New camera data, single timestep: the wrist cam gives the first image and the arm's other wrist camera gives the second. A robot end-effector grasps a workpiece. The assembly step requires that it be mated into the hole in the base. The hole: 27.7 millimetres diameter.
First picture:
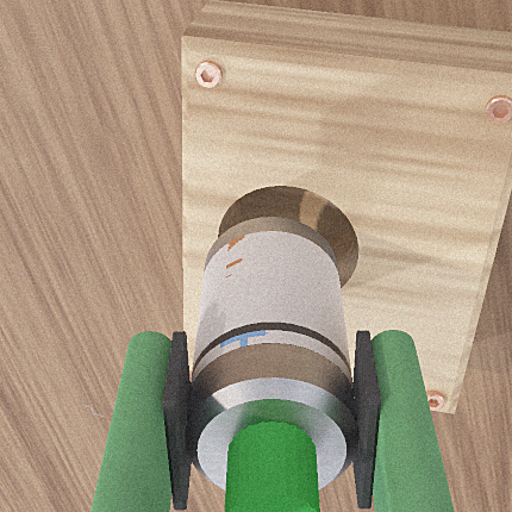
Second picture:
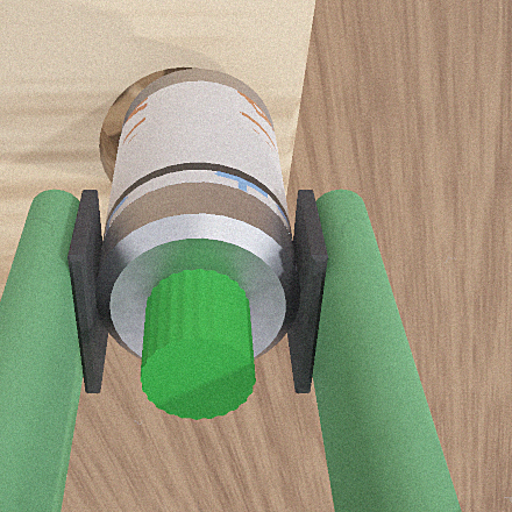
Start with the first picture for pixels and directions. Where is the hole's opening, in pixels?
(287, 247)
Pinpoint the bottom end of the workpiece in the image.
(271, 266)
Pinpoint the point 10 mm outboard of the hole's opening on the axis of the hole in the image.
(279, 278)
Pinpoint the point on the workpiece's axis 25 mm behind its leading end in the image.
(271, 355)
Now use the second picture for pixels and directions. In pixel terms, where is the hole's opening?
(179, 144)
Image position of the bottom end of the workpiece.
(197, 136)
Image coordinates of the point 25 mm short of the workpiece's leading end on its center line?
(197, 218)
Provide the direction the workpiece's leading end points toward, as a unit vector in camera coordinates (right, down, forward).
[0.00, -0.63, 0.78]
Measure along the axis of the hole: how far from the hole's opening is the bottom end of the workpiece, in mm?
3.1 mm
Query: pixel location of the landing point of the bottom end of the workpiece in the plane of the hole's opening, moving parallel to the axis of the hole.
(194, 128)
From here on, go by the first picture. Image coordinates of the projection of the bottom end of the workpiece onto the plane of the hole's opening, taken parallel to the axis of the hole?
(273, 257)
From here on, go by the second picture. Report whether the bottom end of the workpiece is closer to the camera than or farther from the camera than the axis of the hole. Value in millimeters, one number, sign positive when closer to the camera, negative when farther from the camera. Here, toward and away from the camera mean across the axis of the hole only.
1.9
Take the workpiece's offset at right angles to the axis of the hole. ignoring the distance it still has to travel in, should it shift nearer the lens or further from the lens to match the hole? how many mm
further from the lens, 1.9 mm
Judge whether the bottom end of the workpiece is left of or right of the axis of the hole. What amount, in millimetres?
3.4 mm right
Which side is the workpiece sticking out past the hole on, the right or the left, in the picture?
right
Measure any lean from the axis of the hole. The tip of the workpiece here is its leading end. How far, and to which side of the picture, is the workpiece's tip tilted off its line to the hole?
10° to the right
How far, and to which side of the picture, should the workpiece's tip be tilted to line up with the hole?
10° to the left
